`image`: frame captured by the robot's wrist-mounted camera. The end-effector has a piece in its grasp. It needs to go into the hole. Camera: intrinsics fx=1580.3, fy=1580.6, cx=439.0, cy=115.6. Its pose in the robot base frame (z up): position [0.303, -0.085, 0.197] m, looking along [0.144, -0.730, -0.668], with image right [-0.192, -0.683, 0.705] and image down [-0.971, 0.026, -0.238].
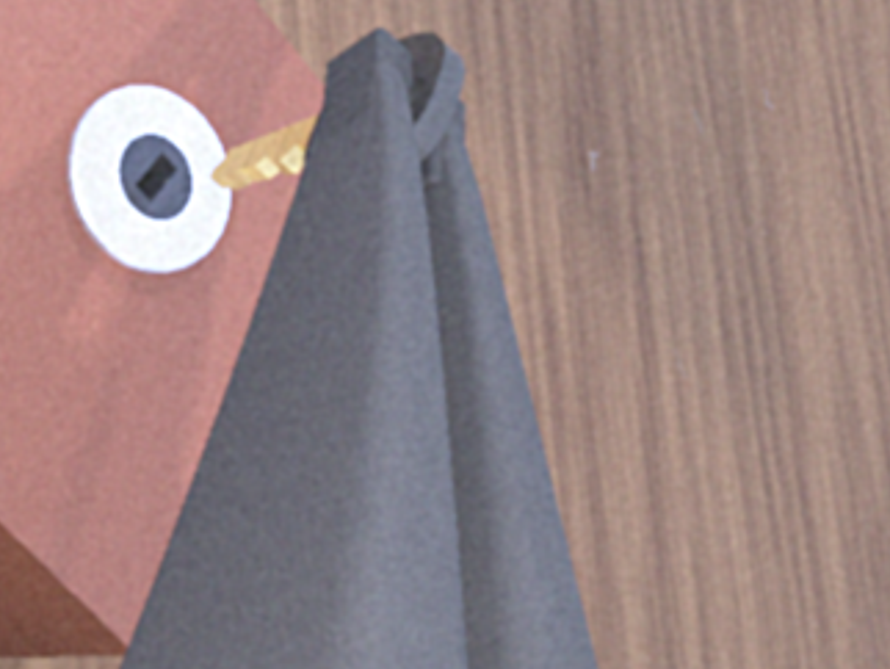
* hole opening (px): (156, 177)
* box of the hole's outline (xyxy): [134, 151, 177, 203]
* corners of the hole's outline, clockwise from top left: (162, 151), (177, 169), (150, 203), (134, 184)
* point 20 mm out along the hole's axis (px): (249, 143)
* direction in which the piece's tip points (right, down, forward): [-0.72, 0.27, 0.64]
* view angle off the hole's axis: 37.8°
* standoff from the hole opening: 9.5 mm
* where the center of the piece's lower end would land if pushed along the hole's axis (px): (174, 193)

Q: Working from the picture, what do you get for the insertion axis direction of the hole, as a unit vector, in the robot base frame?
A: [0.00, 0.00, -1.00]

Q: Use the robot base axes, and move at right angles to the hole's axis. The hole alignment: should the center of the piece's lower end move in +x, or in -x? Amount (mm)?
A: +x, 2.5 mm

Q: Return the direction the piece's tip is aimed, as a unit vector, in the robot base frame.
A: [-0.03, 0.03, -1.00]

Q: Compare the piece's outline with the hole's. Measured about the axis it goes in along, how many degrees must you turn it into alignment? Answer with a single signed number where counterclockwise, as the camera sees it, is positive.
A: -11.9 degrees

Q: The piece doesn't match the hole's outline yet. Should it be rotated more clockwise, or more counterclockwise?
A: It should be rotated more clockwise.

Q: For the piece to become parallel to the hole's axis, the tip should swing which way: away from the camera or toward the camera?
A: away

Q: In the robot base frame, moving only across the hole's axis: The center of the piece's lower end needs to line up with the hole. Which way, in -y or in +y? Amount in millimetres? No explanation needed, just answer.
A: +y, 2.4 mm

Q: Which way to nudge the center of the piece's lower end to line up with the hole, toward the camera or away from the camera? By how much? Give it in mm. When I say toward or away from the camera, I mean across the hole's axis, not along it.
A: toward, 1.8 mm

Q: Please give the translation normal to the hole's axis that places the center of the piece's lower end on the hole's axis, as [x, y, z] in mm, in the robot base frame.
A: [2.5, 2.4, 0.0]
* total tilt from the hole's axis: 2.7°
